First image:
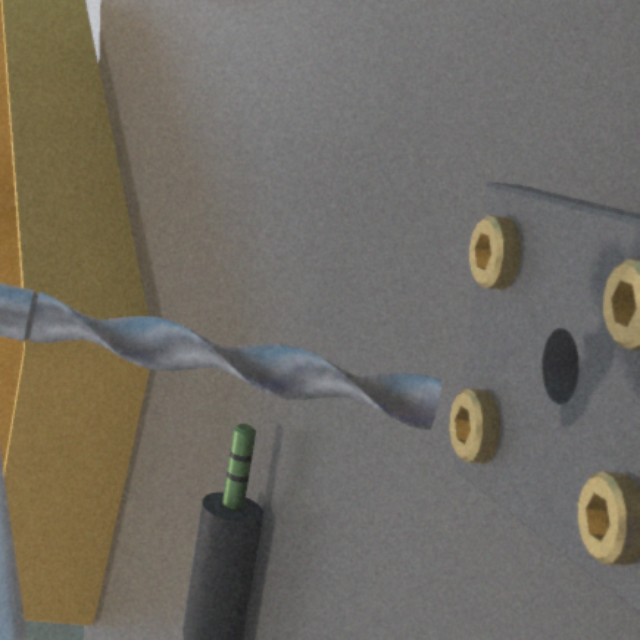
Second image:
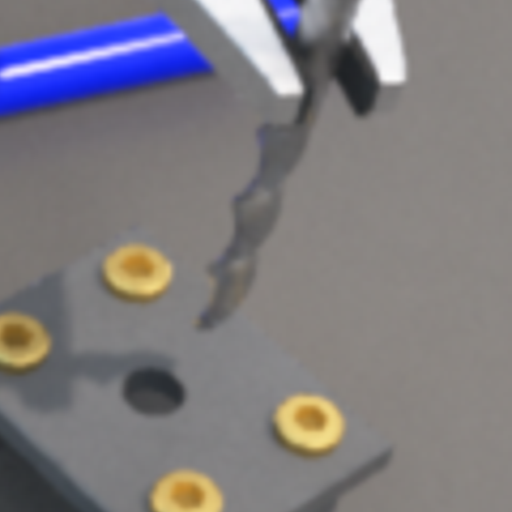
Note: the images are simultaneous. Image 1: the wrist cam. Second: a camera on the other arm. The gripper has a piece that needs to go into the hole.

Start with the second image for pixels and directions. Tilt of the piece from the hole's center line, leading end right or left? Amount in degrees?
Left, 5 deg
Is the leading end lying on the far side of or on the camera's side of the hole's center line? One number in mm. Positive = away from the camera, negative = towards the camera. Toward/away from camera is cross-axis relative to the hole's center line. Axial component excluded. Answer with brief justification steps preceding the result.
The second image: leading end at (213, 318), hole at (153, 392)
The first image: leading end at (435, 404), hole at (560, 366)
Let g be the gap along the axis, d the offset away from the second image's camera, and s the offset to the right in the second image
s ≈ 4.0 mm
In the second image it looks 7.2 mm out along the axis: 0.67 g + 0.74 d - 0.01 s = 7.2
In the first image it looks 8.7 mm out along the axis: 0.89 g - 0.21 d + 0.39 s = 8.7
Solving: g = 8.5 mm, d = 2.1 mm
Final answer: +2.1
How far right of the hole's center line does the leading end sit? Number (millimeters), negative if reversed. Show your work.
Leading end at (213, 318), hole at (153, 392)
Gap along the axis ≈ 8.5 mm
Pushed straight in, it lands at (200, 383)
Its miss has a component of 45.0 px right
Scale that way ≈ 11.27 px/mm
Offset = 45.0 / 11.27 = 4.0 mm
Final answer: +4.0
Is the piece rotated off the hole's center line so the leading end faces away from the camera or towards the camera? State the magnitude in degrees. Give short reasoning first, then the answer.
Leading end at (213, 318)
30 mm back along its center line: (286, 125)
If it were straight, that would be at (262, 65)
The difference has a component of 48.5 px towards the camera
At about 8.4 px/mm, that's 48.5 / 8.4 = 5.8 mm
Its rear end leans asin(5.8 / 30) = 11° that way, so its leading end points away from the camera
Final answer: Away, 11 deg
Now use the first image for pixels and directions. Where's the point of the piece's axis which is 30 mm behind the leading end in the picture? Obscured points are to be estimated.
(52, 320)
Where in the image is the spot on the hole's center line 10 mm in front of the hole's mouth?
(430, 354)
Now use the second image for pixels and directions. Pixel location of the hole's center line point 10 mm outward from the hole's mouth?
(167, 315)
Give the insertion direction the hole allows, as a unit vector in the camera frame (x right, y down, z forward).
[-0.08, 0.71, 0.70]
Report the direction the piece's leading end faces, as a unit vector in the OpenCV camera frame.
[-0.13, 0.54, 0.83]
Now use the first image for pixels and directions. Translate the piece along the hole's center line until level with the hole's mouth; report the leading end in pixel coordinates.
(543, 413)
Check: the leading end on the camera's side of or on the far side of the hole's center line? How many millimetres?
Far side, 2.6 mm
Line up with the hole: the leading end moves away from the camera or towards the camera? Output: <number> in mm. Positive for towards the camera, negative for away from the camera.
+2.6
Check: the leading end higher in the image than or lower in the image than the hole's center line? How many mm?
Lower, 3.7 mm
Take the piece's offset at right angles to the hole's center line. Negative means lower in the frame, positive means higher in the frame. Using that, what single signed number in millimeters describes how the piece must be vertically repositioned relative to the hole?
+3.7 mm
